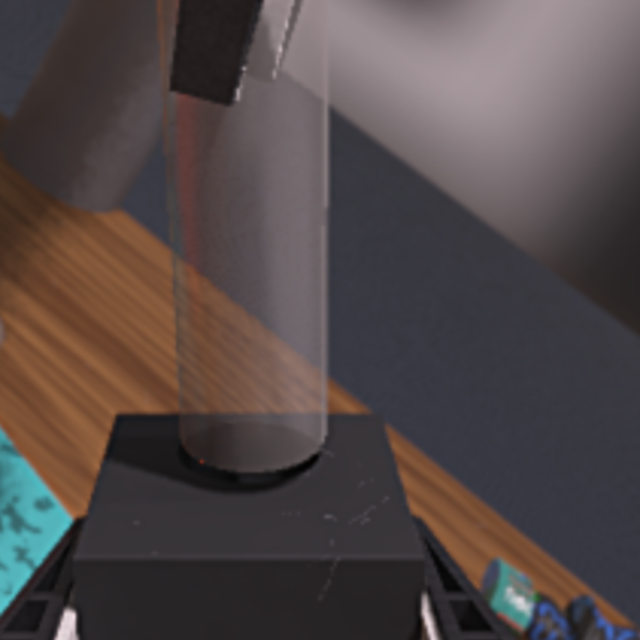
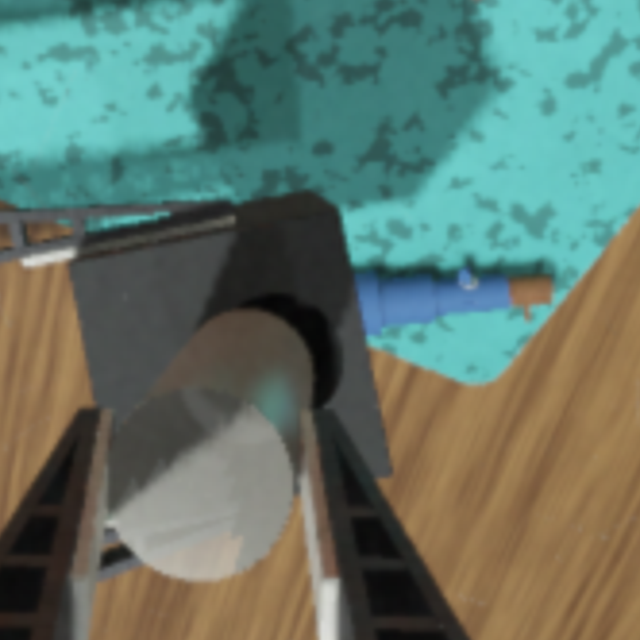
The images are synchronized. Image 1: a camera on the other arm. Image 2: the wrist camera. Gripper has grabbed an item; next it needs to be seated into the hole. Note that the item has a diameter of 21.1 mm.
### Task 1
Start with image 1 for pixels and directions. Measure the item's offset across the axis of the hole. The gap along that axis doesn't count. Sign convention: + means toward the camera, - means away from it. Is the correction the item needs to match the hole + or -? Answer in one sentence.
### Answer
The correction is -.

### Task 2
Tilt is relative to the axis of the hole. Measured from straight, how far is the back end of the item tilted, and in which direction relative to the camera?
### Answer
6.1°, toward the camera

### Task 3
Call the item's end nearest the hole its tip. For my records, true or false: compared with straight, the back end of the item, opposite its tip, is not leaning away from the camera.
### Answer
True

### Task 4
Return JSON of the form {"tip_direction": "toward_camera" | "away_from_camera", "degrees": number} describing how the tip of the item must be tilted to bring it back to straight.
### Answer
{"tip_direction": "toward_camera", "degrees": 6.1}
